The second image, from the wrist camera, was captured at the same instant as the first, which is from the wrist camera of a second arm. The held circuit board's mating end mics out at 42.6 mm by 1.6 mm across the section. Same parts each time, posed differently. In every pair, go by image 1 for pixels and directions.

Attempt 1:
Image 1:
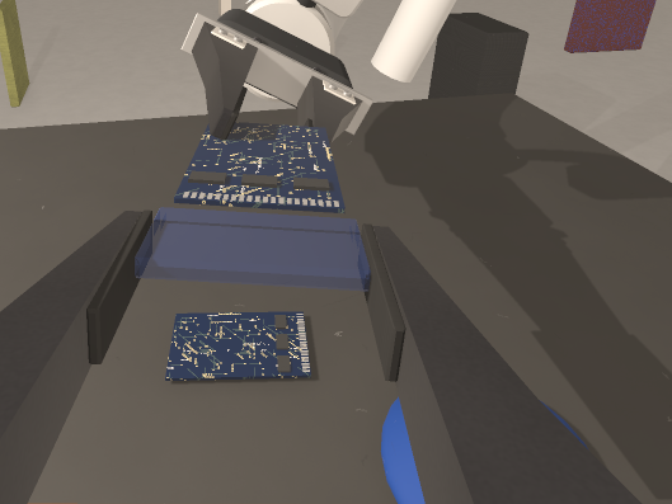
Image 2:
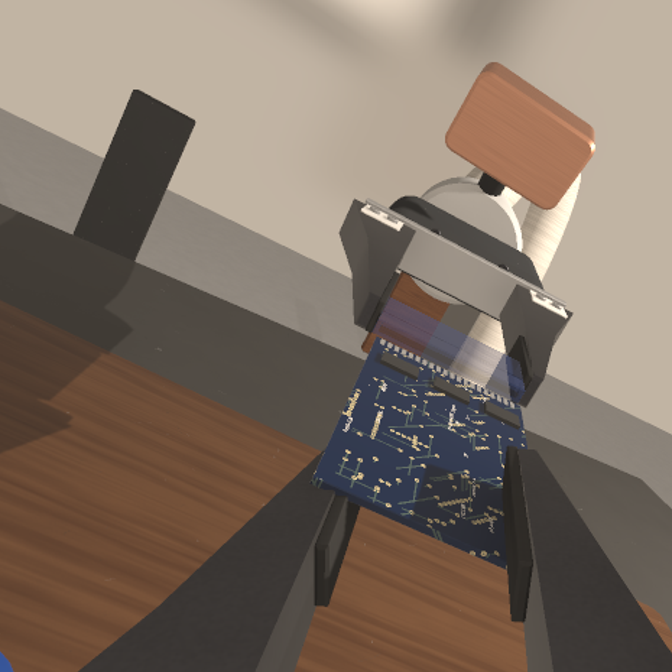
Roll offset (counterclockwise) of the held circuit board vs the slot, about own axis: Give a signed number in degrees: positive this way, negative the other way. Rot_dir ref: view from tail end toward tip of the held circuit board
0
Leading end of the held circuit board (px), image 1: [259, 205]
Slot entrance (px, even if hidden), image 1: [258, 221]

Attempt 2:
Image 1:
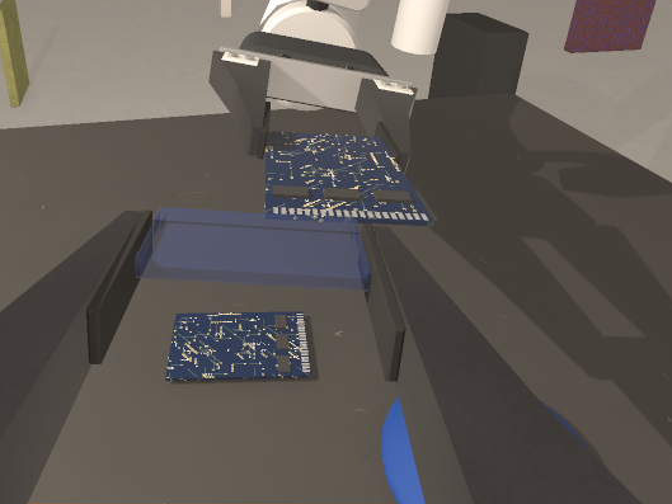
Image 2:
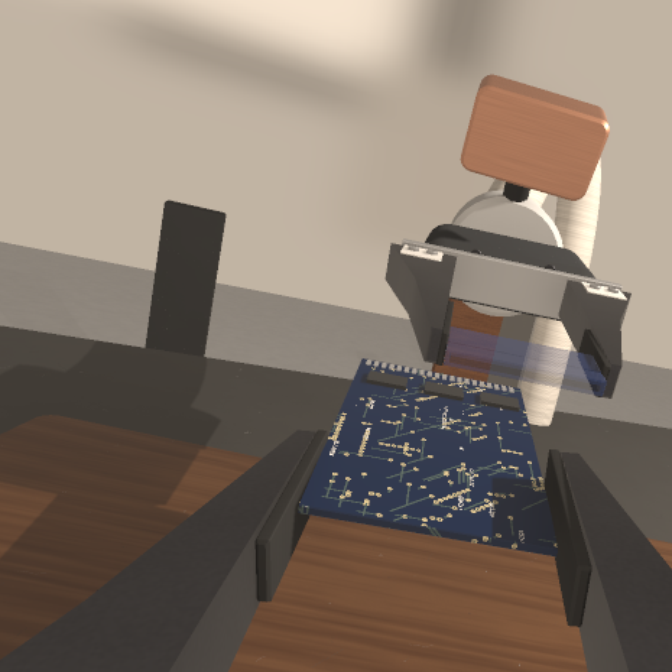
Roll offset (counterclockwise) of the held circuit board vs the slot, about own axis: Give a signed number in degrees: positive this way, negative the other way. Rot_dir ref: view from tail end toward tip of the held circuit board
0
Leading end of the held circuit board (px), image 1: [350, 220]
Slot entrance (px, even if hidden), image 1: [258, 221]

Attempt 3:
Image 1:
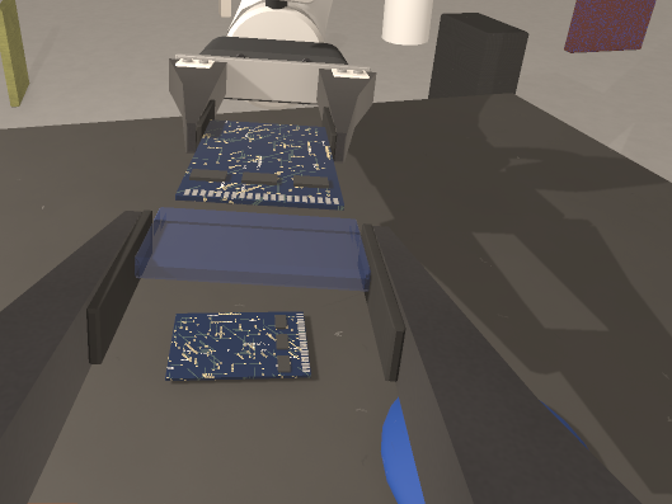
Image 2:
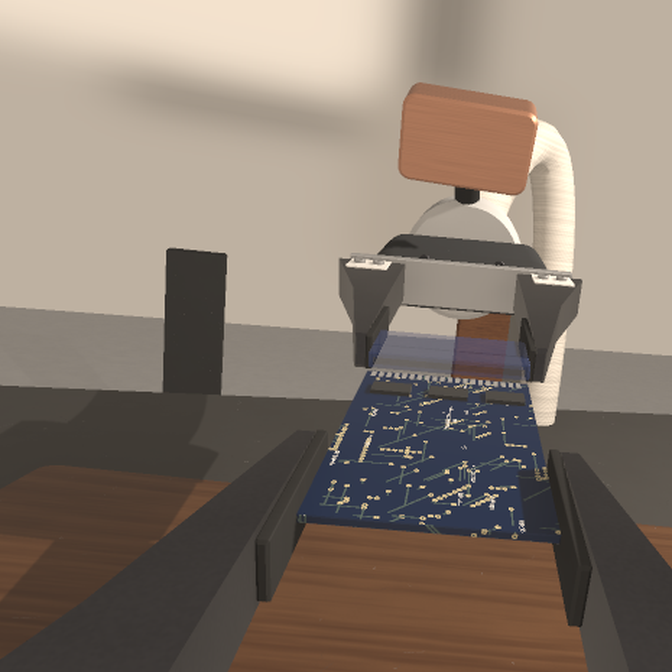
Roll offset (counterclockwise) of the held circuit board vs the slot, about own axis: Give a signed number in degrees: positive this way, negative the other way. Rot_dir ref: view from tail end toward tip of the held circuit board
0
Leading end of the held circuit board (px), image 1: [260, 202]
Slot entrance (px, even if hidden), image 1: [258, 221]
